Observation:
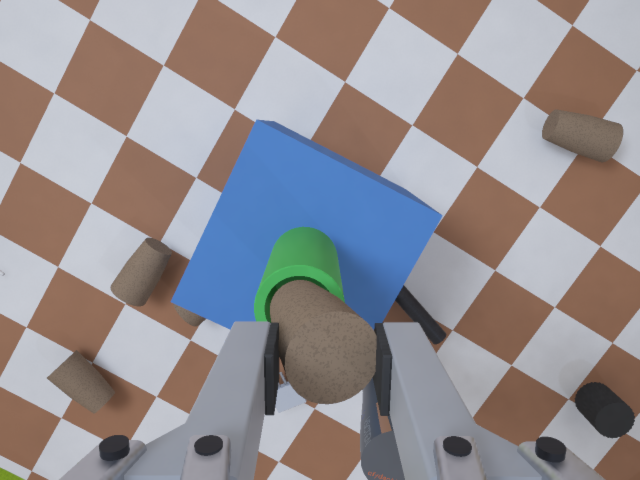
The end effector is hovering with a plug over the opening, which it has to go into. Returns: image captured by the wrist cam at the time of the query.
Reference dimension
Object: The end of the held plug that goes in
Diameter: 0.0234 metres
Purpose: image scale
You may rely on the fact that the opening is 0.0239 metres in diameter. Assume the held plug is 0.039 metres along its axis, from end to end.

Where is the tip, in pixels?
[298, 307]

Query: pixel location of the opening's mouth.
[299, 309]

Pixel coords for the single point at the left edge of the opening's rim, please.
[264, 306]

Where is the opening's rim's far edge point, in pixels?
[296, 342]

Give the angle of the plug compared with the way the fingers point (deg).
15

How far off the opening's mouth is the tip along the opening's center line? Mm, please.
9.5 mm

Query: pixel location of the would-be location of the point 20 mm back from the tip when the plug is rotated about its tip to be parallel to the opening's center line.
[296, 332]

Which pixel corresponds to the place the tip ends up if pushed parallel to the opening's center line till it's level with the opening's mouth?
[299, 298]

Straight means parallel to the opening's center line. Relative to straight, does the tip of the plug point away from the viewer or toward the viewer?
away

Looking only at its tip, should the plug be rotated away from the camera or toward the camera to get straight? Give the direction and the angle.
Toward the camera, 2°

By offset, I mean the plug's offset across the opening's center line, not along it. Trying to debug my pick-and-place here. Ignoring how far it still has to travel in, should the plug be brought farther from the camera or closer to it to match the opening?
Farther
